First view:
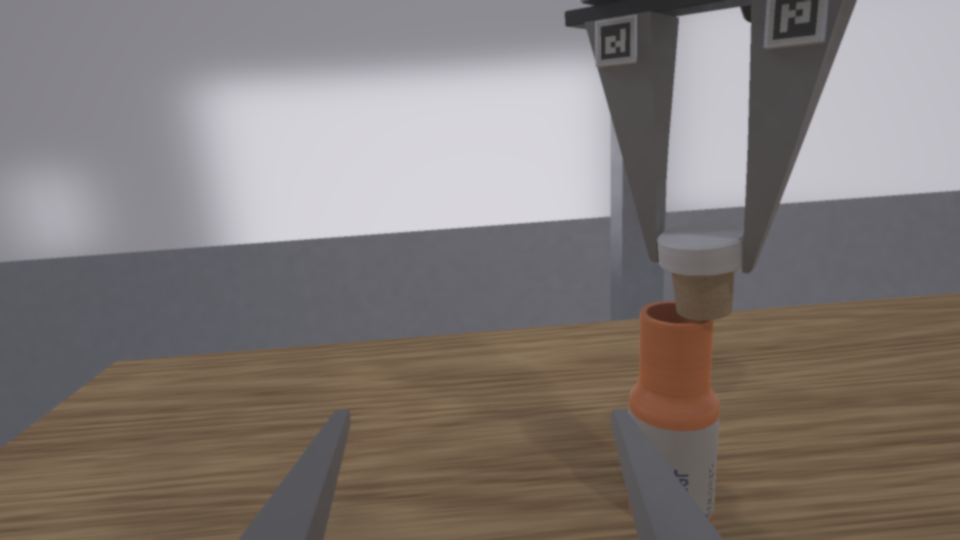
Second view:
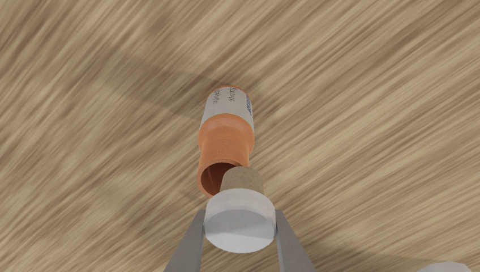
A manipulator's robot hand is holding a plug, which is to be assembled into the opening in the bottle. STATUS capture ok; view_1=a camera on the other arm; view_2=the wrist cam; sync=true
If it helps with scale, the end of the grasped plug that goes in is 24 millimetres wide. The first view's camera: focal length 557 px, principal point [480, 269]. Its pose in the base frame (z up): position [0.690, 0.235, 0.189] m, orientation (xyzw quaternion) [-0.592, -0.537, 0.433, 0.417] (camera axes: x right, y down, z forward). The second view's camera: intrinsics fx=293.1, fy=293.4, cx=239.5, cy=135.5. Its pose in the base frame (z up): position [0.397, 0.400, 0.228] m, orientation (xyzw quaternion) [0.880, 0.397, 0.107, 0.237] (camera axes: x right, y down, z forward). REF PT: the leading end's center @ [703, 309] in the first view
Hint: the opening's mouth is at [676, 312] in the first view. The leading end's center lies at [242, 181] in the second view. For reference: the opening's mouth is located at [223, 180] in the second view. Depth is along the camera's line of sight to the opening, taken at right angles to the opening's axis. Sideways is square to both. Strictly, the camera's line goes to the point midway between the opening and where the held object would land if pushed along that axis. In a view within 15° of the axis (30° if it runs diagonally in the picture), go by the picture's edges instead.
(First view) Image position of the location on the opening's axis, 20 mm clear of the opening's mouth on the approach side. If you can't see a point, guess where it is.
[677, 268]

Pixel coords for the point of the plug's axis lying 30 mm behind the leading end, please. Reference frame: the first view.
[701, 241]

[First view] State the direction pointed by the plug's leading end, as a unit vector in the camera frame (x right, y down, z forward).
[0.16, 0.94, 0.31]

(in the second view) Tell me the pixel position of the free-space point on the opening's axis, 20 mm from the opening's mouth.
[221, 206]

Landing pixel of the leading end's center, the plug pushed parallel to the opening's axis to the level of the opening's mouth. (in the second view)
[242, 178]

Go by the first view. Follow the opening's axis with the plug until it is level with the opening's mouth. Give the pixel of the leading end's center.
[703, 315]

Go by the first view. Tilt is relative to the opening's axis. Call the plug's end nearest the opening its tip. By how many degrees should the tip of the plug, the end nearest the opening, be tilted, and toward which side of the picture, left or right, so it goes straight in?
4.3° to the left

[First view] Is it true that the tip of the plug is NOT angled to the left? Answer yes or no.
yes

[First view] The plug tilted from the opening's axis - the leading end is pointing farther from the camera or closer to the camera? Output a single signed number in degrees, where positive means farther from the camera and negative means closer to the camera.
4.0

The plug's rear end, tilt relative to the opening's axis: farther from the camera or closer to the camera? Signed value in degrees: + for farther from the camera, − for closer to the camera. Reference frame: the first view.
-4.0

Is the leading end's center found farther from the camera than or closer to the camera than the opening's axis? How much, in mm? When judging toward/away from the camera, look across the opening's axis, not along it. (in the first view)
closer, 1.6 mm

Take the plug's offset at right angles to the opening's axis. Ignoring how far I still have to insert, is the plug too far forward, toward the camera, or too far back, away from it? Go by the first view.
It's too far forward.
